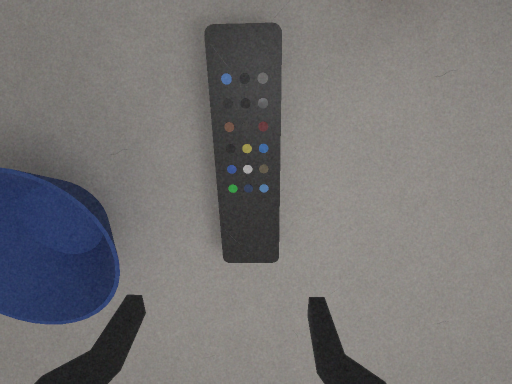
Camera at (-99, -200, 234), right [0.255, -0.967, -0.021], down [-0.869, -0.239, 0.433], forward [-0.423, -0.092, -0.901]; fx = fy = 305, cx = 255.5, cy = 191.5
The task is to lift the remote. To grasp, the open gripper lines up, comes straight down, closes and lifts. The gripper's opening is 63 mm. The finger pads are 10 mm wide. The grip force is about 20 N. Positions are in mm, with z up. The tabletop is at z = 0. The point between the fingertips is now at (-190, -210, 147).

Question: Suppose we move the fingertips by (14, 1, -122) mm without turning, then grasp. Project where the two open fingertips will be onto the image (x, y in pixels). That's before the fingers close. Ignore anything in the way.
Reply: (203, 162) and (290, 162)

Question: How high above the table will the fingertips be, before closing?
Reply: 25 mm

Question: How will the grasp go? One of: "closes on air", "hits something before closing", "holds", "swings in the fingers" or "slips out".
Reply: closes on air

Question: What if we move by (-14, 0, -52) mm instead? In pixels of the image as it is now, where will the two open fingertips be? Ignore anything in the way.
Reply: (173, 251) and (286, 252)

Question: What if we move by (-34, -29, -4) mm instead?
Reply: (203, 363) and (343, 366)

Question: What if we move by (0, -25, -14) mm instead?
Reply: (213, 291) and (358, 293)

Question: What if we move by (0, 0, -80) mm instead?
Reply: (189, 205) and (290, 206)

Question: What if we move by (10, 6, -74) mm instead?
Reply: (179, 193) and (286, 193)

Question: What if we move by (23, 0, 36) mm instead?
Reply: (102, 349) and (357, 353)

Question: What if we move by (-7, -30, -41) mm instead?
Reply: (228, 265) and (348, 266)
